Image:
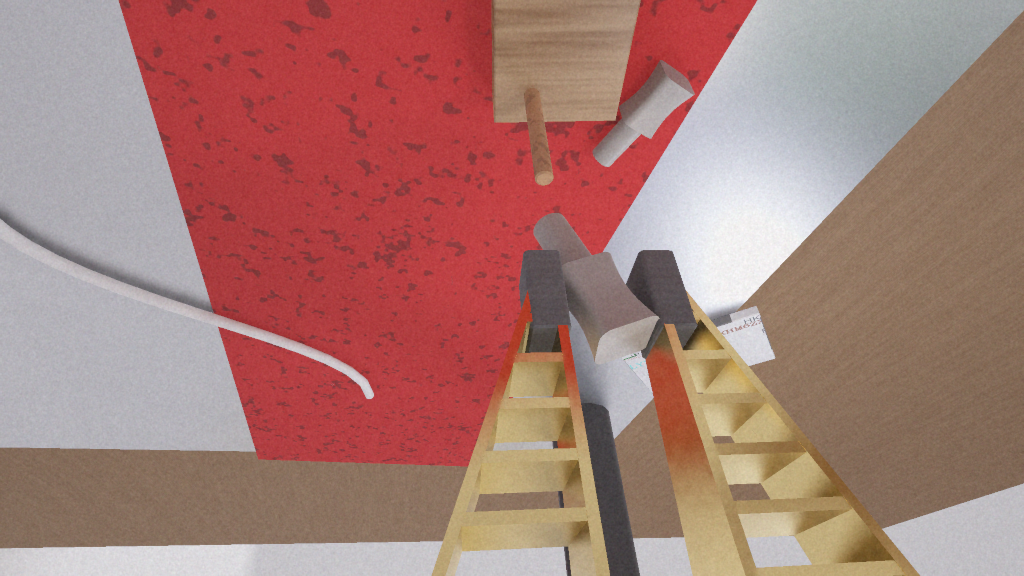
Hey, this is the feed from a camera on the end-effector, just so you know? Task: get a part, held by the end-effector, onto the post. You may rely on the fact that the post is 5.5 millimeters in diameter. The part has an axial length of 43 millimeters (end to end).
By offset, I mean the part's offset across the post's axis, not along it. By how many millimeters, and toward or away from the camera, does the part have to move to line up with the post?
4.3 mm toward the camera.

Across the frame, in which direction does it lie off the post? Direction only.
left

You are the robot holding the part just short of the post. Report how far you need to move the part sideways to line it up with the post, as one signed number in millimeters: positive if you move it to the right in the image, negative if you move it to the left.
+0.6 mm

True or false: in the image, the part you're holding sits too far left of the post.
True

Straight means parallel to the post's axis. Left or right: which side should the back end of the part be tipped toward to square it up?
Left
